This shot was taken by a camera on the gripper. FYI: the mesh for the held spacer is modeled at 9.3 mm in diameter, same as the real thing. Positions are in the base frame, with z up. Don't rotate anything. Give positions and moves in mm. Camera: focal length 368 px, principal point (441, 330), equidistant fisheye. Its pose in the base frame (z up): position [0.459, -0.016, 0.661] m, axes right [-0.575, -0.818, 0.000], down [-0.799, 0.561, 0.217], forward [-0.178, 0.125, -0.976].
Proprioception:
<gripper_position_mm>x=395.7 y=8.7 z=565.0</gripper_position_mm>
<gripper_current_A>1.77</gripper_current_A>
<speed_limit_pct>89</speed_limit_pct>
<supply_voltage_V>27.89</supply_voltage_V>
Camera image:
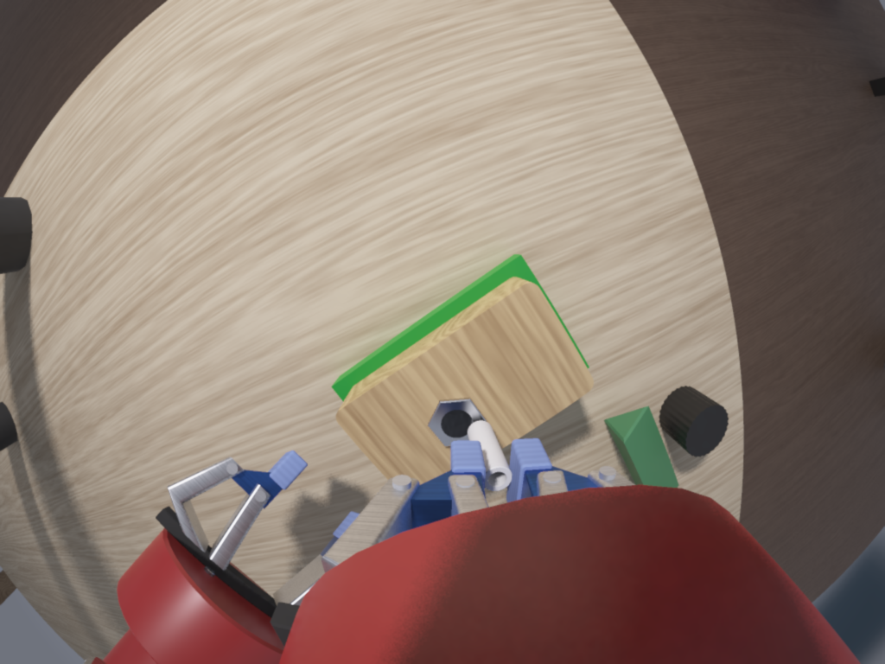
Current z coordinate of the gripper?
565.0 mm

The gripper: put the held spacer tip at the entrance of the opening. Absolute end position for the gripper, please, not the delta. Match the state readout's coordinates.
x=402.3 y=14.3 z=562.8

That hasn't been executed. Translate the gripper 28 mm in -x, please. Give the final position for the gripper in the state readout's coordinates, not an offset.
x=367.7 y=8.7 z=565.0
